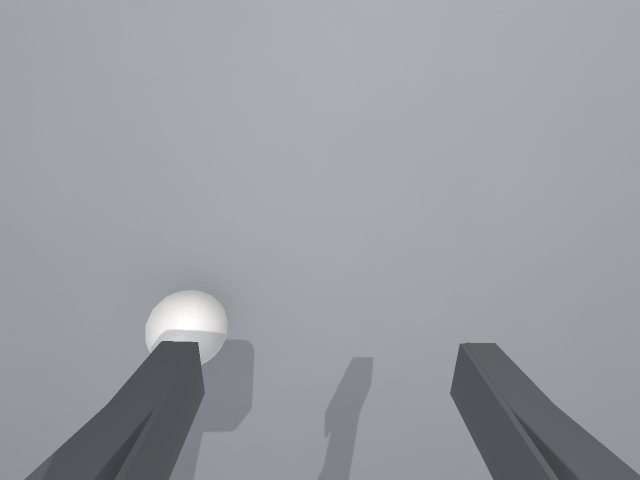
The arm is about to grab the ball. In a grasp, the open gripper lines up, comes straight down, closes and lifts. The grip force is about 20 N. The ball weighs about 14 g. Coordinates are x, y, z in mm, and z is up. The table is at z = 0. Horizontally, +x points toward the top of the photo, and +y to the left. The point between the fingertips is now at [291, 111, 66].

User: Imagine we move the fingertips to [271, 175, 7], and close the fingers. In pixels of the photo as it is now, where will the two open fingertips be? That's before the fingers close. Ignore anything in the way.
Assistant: [117, 316] and [272, 317]

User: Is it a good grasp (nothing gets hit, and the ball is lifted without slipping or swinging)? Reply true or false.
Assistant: true
